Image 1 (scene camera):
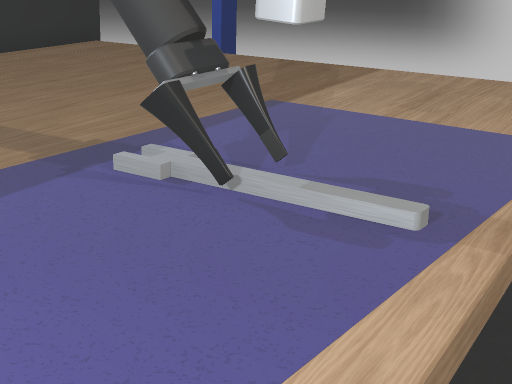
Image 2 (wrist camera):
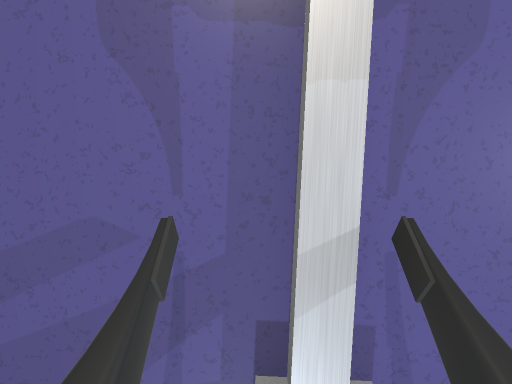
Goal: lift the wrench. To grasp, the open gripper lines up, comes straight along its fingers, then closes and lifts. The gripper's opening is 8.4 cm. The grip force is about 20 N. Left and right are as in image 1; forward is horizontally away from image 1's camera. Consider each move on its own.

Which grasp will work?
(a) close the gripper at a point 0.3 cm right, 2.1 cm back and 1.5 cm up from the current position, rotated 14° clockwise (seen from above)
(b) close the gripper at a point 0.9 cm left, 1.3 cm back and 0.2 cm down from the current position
(b)

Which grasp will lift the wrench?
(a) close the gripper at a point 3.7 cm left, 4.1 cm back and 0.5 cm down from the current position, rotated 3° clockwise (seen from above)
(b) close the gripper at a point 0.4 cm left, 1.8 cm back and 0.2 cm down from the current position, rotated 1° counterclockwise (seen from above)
(b)

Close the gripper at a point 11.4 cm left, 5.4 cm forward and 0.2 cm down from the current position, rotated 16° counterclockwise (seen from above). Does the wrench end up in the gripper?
No

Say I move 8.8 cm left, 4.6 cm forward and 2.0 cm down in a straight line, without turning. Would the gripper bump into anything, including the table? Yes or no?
Yes

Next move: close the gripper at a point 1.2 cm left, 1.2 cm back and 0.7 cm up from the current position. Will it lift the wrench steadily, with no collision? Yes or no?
No
